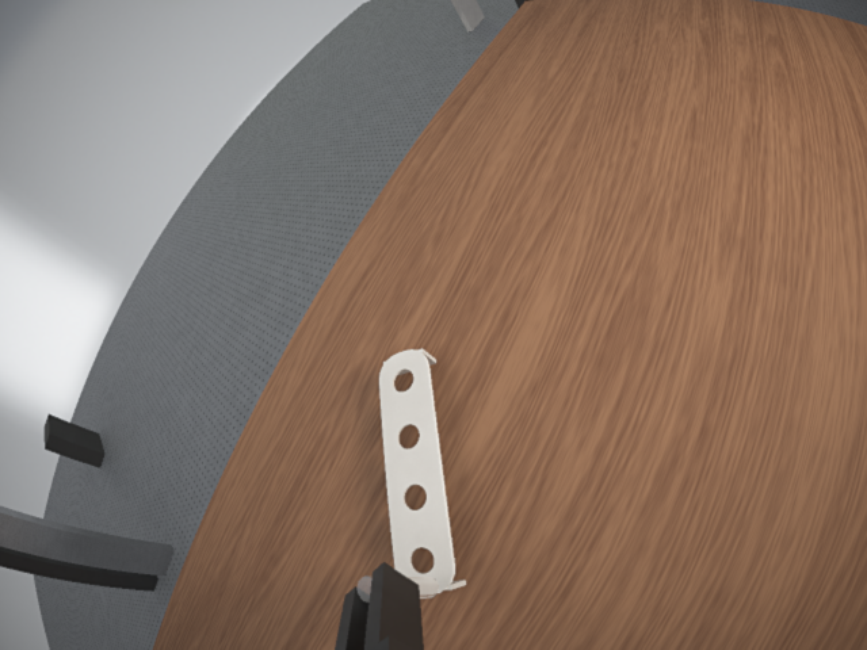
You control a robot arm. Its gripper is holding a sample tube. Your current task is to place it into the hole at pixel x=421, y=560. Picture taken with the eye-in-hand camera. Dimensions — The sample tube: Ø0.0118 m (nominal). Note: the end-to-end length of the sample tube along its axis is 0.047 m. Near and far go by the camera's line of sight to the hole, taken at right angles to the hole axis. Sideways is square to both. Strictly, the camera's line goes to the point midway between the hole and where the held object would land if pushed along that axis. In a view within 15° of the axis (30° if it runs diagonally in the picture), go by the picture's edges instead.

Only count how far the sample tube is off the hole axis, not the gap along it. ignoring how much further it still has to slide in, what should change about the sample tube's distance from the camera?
make it farther
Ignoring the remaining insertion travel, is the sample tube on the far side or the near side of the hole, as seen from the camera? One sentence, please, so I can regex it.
It is on the near side.
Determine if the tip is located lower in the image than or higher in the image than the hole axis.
Lower
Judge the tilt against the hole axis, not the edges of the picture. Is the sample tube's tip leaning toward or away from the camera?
It's leaning toward the camera.
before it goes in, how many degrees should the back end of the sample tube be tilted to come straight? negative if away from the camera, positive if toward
+7°
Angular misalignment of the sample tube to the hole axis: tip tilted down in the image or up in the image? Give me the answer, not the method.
Down
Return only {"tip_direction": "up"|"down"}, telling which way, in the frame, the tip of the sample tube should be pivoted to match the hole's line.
{"tip_direction": "up"}
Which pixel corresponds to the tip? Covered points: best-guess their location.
[430, 587]
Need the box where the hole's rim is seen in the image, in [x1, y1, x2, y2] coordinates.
[409, 547, 434, 573]
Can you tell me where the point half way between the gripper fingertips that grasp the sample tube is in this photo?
[381, 589]
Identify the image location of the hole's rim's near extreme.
[434, 557]
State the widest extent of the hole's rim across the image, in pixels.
27 px
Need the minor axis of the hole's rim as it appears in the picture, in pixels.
25 px
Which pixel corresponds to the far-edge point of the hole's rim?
[409, 563]
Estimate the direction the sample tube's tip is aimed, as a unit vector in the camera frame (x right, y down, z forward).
[0.57, 0.46, 0.68]
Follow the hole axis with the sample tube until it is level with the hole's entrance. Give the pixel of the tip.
[439, 584]
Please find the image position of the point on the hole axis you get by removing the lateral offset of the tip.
[412, 562]
